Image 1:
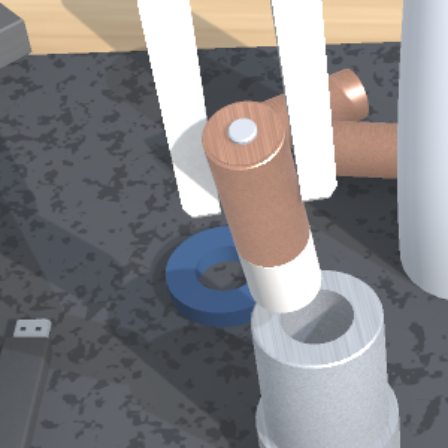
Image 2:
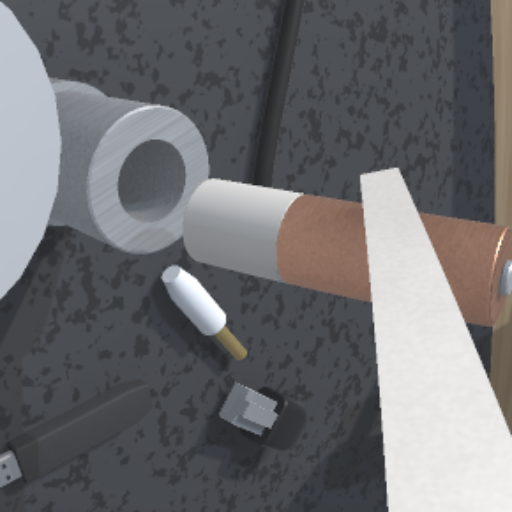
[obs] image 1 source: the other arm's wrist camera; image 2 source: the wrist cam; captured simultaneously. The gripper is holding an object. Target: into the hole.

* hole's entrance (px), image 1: (316, 316)
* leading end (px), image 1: (285, 281)
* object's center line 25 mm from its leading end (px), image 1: (265, 213)
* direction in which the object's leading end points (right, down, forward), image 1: [0.09, 0.53, 0.84]
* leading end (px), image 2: (206, 220)
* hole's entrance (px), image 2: (152, 181)
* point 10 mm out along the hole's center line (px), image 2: (188, 192)
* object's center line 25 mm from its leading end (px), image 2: (341, 247)
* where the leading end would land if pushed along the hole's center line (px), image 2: (164, 205)
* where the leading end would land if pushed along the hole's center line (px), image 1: (290, 322)
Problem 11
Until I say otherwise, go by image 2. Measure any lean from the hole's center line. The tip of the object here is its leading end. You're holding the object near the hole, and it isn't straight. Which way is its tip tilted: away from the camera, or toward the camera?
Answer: toward
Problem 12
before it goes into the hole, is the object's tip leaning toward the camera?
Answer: yes
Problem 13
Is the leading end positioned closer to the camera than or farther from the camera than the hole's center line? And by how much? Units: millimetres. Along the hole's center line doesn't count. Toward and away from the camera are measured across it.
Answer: 4.2 mm farther
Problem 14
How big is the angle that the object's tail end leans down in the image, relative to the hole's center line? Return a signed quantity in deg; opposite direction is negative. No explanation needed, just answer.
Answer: -5
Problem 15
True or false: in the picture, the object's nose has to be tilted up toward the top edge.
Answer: True
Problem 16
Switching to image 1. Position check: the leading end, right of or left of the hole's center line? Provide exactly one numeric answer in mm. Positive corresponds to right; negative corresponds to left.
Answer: -5.4
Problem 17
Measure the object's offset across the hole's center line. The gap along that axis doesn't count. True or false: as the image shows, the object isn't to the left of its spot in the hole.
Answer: False
